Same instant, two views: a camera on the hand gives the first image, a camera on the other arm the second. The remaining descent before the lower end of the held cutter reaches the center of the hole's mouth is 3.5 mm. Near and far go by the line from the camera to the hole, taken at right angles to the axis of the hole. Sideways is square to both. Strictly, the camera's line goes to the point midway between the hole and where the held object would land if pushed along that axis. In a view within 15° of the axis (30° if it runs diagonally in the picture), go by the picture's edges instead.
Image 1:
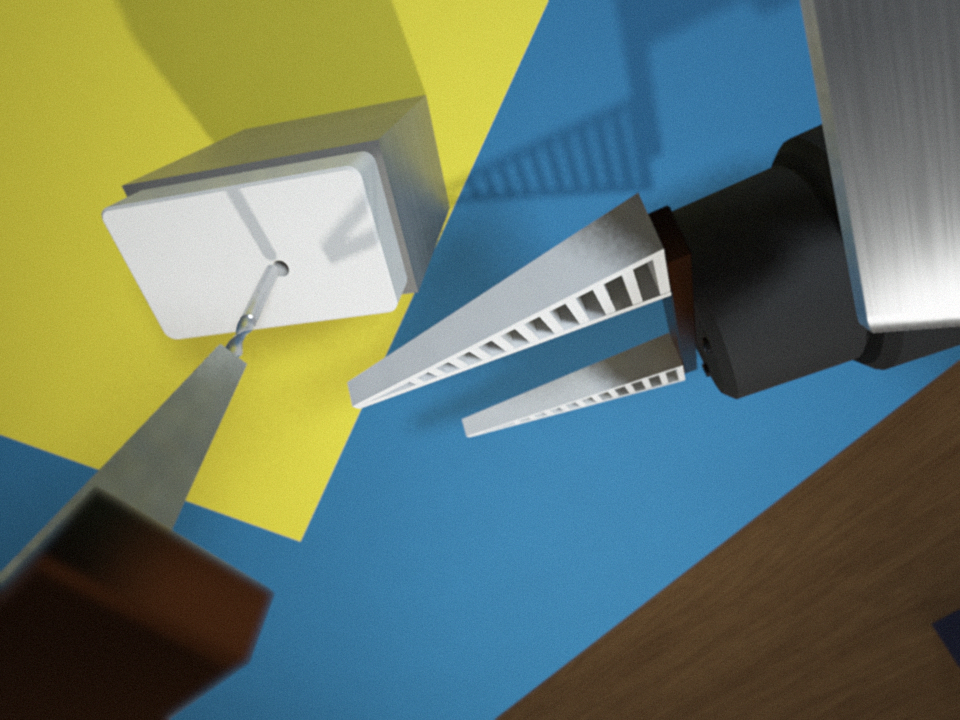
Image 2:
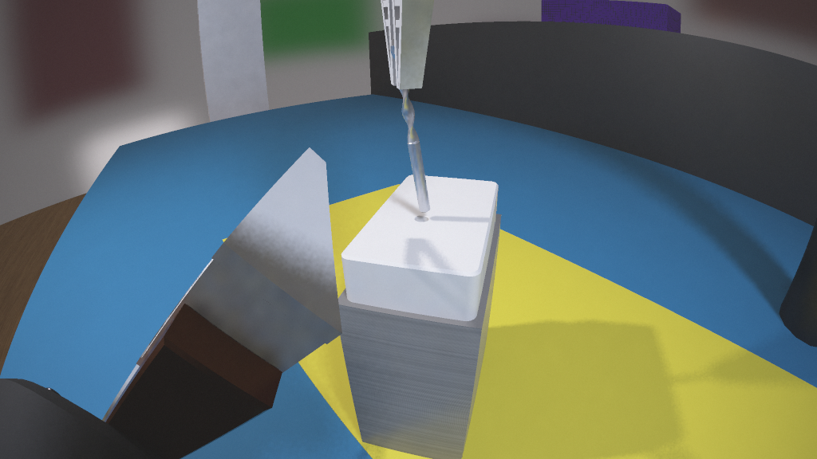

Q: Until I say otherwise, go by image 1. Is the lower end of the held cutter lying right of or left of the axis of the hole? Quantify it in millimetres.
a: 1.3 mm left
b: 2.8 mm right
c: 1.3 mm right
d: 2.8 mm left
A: a
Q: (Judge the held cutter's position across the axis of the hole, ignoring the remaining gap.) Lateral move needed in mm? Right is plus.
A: 1.3 mm
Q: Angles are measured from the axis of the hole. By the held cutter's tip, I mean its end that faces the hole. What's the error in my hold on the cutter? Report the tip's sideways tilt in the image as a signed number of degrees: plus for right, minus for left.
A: -9°
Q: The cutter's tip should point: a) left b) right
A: b
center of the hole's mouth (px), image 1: (280, 268)
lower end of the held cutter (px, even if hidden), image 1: (272, 270)
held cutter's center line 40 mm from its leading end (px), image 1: (236, 345)
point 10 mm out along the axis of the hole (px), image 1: (268, 281)
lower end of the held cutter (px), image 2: (424, 210)
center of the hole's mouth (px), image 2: (421, 218)
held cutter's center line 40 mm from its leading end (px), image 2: (408, 112)
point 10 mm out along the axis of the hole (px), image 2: (421, 195)
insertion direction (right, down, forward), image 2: [0.02, 0.89, 0.46]
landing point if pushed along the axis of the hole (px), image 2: (425, 218)
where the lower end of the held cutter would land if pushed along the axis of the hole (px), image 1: (277, 265)
